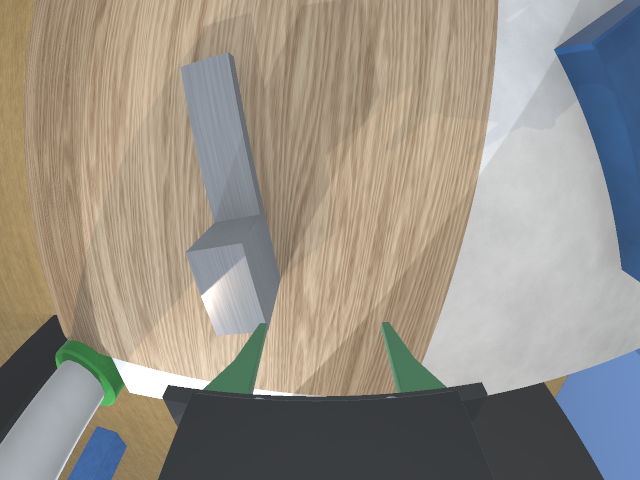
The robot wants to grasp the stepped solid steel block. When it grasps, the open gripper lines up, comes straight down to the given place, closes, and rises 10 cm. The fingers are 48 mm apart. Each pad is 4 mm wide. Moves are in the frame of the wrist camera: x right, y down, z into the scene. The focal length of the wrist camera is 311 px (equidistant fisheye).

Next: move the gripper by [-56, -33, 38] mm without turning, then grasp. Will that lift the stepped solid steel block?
Yes.

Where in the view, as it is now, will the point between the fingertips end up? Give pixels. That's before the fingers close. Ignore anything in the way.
[221, 246]

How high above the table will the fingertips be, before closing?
49 mm

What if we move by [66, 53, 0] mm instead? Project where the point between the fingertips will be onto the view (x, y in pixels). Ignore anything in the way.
[457, 419]

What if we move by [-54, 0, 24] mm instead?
[217, 310]
